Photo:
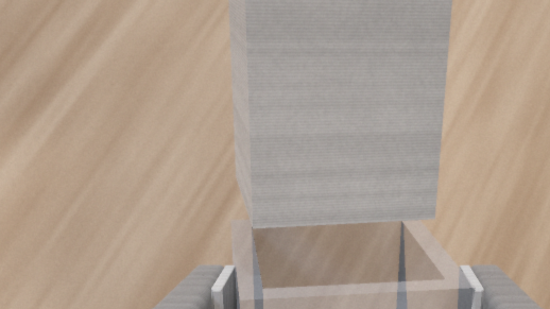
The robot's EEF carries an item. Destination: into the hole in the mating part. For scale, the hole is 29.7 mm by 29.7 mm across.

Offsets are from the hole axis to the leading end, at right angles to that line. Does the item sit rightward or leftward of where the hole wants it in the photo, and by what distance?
Leftward, 2.4 mm
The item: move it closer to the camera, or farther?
Closer
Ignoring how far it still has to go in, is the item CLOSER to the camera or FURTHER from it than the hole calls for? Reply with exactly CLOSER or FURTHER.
FURTHER
